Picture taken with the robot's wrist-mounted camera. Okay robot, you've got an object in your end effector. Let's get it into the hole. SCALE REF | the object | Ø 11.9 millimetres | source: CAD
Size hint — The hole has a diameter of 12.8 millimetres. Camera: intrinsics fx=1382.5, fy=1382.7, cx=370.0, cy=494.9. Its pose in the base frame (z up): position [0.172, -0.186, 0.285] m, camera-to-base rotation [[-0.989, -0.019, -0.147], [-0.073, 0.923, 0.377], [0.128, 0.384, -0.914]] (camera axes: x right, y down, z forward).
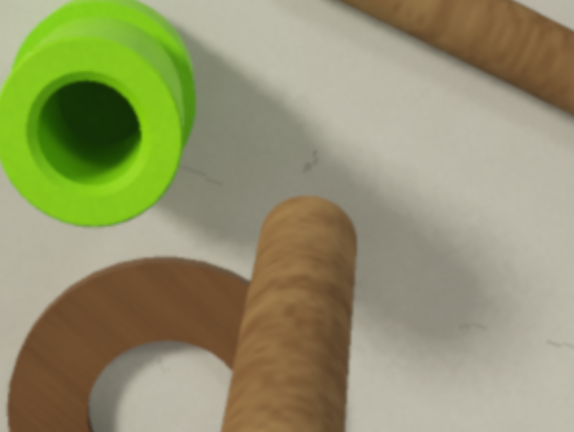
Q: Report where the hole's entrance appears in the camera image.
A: (89, 134)
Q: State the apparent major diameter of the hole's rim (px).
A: 109 px
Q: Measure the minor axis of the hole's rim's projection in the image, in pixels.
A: 102 px
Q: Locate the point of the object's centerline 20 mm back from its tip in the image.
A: (298, 319)
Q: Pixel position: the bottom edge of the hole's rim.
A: (93, 187)
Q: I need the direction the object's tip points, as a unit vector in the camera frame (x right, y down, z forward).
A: [0.02, -0.58, 0.81]
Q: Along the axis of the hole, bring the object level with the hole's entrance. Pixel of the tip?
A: (301, 223)
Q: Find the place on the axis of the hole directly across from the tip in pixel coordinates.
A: (83, 148)
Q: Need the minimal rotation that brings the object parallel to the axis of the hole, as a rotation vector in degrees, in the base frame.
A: [13, -7, 0]
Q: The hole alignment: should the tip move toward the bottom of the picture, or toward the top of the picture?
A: Up
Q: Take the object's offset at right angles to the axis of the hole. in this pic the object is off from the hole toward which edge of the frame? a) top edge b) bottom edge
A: b
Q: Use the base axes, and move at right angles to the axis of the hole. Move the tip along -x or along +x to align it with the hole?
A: +x
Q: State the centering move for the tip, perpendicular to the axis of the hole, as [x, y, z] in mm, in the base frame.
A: [26.8, -9.7, 0.0]
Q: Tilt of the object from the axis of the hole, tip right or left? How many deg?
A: Right, 8°
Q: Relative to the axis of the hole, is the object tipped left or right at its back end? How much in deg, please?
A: Left, 8°
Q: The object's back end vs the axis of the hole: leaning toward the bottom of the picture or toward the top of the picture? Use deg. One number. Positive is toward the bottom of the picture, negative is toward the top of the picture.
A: 13
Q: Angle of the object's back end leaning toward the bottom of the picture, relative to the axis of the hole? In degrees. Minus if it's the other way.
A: 13
